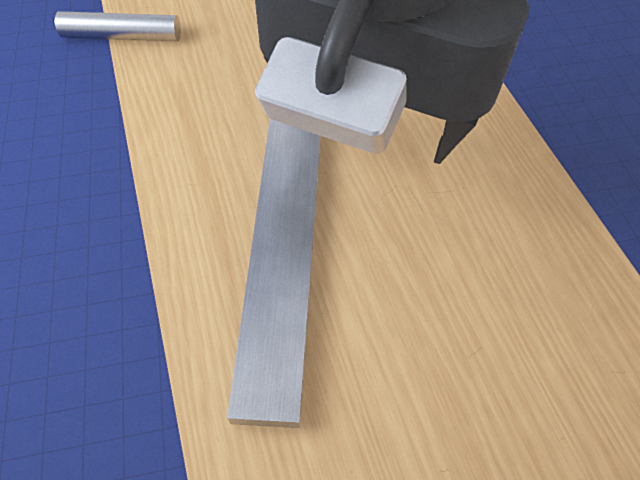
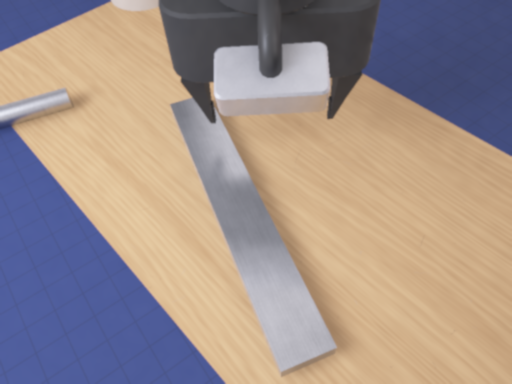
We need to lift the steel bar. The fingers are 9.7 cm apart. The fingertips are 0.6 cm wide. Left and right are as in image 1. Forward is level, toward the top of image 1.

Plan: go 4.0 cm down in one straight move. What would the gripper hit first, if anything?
The steel bar
